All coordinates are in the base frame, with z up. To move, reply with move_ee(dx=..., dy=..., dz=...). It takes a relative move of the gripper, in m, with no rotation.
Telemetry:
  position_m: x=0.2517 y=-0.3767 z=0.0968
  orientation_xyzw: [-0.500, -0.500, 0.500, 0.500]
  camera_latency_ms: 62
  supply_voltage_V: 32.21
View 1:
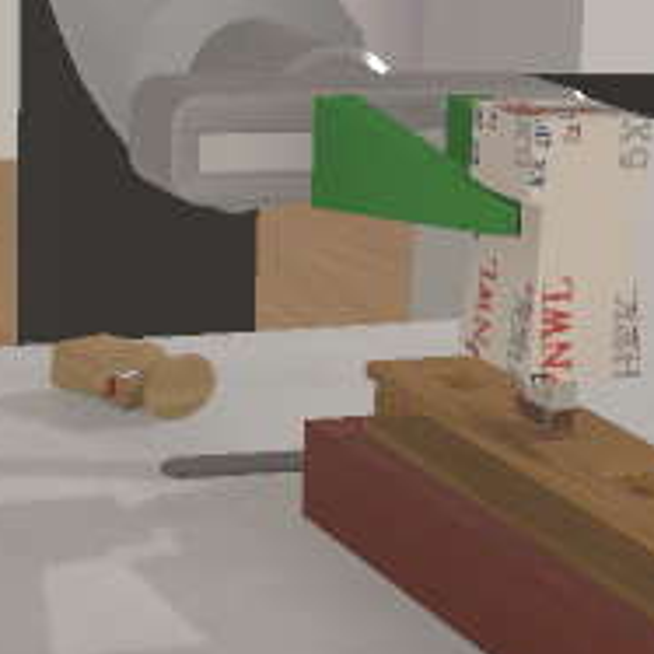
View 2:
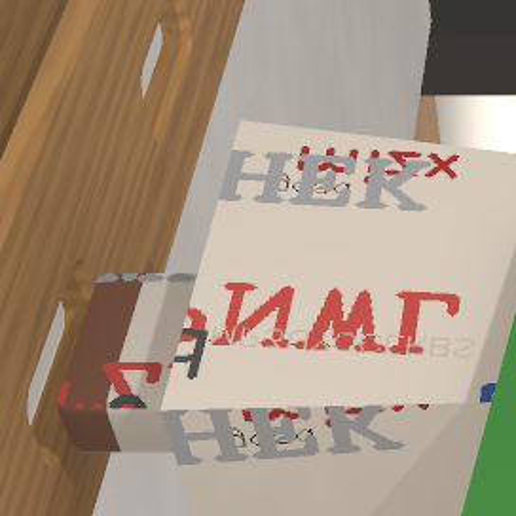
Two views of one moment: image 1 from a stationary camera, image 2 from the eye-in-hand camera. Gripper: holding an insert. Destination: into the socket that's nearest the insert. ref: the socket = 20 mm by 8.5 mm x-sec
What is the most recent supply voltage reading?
32.21 V

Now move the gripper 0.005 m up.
move_ee(dx=0.0000, dy=0.0000, dz=0.0050)
